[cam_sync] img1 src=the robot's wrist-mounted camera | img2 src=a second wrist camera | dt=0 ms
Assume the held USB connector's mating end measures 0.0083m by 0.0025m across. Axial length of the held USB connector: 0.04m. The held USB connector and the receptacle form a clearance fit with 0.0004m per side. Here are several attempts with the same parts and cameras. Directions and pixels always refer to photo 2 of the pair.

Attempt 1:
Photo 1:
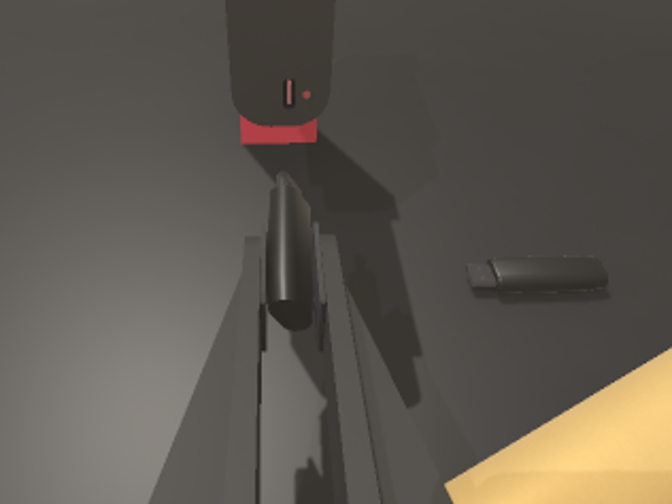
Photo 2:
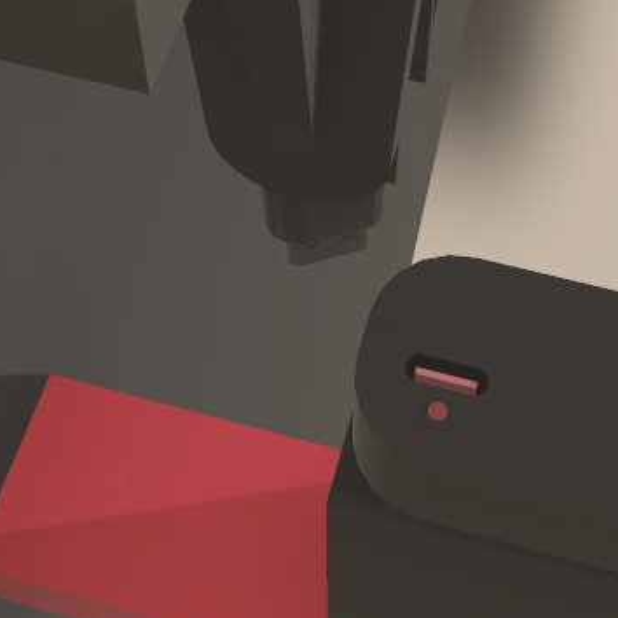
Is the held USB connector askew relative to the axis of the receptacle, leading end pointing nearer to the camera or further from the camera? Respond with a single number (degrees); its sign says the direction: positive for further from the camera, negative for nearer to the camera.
-1

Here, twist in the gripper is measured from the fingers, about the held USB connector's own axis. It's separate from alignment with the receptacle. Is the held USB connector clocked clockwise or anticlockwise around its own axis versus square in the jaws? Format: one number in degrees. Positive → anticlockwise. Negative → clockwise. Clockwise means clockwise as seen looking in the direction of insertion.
31

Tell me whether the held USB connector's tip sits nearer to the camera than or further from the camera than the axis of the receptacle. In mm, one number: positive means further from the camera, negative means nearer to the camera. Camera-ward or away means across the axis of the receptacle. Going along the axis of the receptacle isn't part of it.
2.8

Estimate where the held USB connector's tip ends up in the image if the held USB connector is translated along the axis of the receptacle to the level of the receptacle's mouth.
[327, 340]

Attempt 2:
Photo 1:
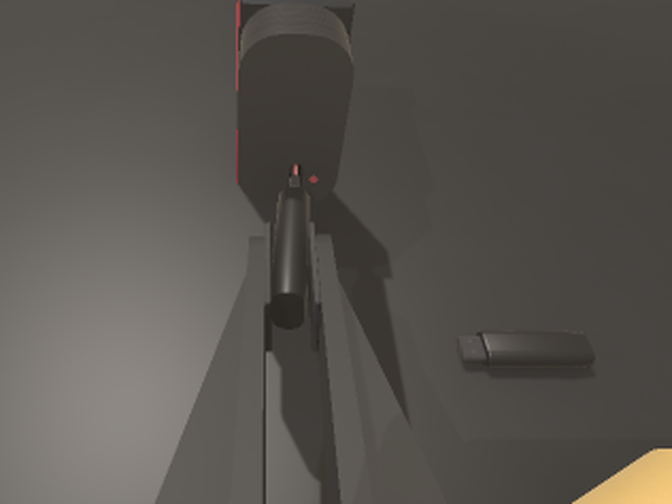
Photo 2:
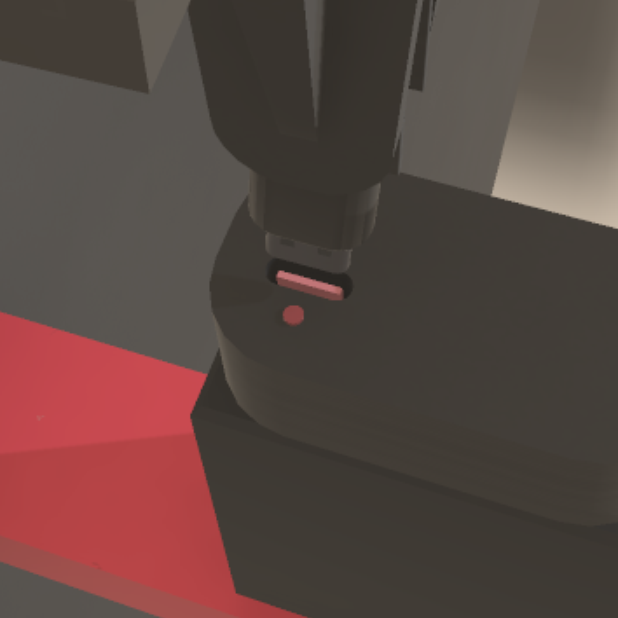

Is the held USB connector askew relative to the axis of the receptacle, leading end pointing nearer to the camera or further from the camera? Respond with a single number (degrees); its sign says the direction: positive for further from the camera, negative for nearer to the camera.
-2

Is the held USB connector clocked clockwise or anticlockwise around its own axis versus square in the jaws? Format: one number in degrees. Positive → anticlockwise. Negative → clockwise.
0

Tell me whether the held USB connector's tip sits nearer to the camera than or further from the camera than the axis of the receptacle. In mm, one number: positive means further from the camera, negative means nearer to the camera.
0.3

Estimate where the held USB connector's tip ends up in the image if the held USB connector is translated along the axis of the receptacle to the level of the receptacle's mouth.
[309, 275]
